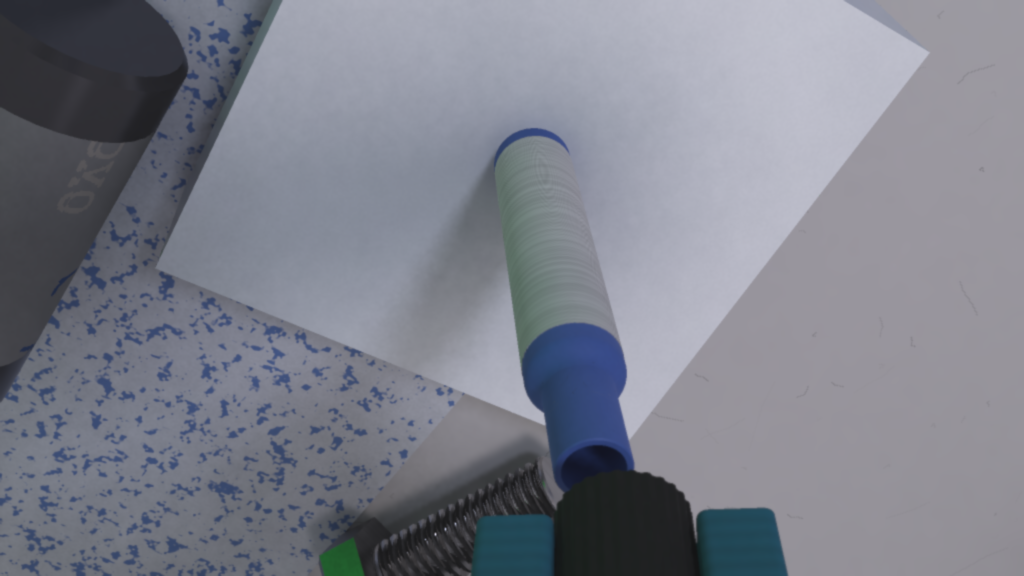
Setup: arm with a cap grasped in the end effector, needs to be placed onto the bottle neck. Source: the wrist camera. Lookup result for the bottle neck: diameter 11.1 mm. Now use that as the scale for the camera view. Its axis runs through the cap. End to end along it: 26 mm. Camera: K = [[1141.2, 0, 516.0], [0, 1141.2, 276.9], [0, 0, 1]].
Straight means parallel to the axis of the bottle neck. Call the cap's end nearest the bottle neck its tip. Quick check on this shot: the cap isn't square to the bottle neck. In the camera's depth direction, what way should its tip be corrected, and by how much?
Away from the camera, 2°

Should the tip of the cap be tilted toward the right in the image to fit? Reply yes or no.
no

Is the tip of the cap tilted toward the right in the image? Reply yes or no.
yes

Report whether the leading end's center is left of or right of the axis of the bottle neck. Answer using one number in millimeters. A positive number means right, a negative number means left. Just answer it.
2.4

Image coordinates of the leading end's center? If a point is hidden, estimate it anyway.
[622, 519]

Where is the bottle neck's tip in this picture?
[594, 470]

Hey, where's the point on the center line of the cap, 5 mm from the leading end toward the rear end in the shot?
[624, 549]

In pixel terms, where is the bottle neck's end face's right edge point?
[634, 462]

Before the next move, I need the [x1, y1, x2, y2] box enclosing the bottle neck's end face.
[553, 439, 634, 501]

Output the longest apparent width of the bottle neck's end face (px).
82

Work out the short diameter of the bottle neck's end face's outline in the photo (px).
61

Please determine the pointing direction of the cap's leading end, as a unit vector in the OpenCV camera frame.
[0.03, -0.58, 0.81]

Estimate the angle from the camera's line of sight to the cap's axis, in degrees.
47

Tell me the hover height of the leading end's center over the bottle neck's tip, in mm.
9.8

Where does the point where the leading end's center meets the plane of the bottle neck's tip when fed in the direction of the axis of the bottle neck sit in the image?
[611, 468]

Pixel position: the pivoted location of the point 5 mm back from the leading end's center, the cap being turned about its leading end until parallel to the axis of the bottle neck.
[628, 547]
